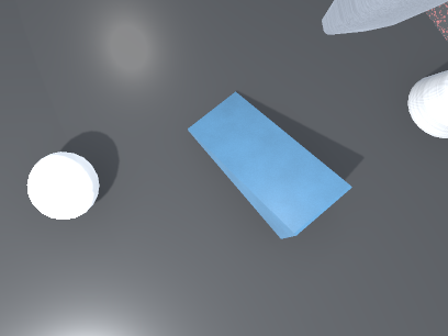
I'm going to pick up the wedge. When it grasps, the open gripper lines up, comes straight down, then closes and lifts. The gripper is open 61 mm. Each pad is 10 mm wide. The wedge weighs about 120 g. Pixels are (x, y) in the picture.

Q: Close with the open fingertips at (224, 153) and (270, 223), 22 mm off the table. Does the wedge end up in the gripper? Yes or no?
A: No
